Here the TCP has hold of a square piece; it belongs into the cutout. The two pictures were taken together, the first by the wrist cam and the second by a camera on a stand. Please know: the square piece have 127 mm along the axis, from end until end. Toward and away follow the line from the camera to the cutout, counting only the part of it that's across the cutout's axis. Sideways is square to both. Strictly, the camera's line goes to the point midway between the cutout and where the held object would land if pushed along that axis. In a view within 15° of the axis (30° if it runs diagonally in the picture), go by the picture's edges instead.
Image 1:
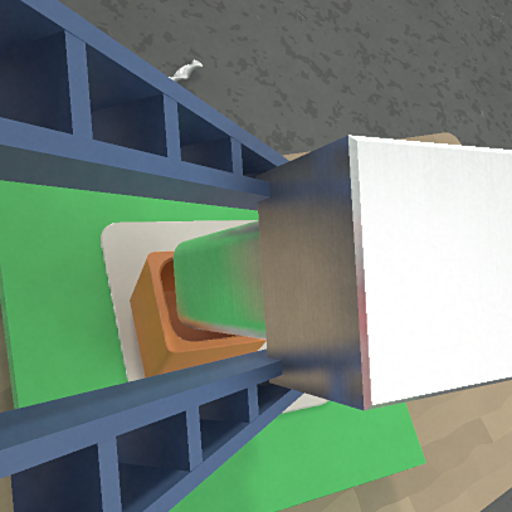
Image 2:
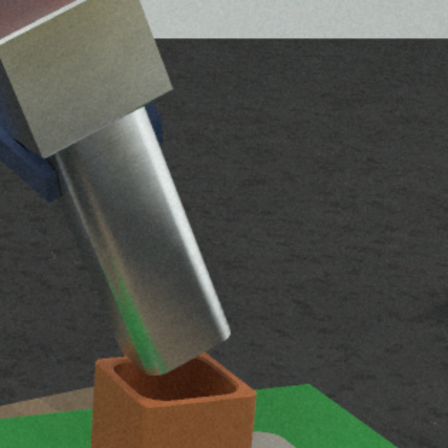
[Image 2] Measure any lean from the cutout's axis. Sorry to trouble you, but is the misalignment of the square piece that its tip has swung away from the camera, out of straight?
Yes

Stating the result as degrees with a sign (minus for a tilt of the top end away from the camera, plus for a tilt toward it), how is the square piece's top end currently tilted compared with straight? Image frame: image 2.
+11°
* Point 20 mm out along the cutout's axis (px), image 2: (178, 321)
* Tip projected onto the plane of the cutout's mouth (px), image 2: (171, 375)

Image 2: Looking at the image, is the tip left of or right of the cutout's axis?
Left

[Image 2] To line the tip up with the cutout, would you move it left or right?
Right
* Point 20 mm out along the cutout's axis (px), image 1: (226, 272)
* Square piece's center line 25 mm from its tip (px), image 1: (244, 281)
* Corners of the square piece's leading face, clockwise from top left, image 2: (114, 345), (194, 301), (237, 334), (153, 380)
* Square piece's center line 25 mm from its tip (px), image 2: (149, 278)
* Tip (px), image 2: (174, 339)
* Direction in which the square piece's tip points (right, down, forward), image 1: [-0.52, -0.01, 0.85]
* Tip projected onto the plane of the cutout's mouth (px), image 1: (208, 297)
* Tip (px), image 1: (218, 282)
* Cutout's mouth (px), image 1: (210, 296)
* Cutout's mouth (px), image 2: (174, 376)
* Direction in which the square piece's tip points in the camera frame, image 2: [0.40, 0.84, 0.38]

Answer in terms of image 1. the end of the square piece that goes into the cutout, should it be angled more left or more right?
right

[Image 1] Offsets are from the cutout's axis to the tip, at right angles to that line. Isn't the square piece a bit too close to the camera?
Yes
